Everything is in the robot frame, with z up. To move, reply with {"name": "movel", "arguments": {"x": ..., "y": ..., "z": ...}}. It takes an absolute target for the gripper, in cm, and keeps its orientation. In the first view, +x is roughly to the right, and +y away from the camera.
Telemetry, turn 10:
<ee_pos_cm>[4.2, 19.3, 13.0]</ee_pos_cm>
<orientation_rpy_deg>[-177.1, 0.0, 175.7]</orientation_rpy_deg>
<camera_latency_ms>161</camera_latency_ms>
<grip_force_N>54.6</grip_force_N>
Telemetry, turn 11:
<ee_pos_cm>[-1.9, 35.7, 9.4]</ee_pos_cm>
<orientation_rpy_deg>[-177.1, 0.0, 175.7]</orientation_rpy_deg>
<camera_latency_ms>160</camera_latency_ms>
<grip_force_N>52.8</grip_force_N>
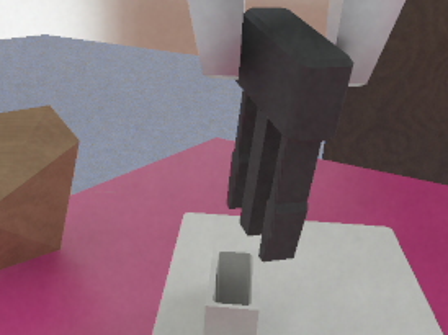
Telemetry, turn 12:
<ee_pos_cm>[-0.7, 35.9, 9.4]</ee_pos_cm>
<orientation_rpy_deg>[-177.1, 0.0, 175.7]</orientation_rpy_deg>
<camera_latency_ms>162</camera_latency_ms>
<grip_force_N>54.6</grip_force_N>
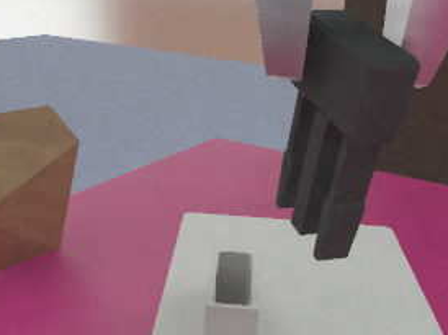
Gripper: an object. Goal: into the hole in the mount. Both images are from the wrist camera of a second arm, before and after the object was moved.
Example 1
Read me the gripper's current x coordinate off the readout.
-0.7 cm
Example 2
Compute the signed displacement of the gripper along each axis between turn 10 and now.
[-4.9, 16.6, -3.6]
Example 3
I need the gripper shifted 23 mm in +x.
{"name": "movel", "arguments": {"x": 1.6, "y": 35.9, "z": 9.4}}
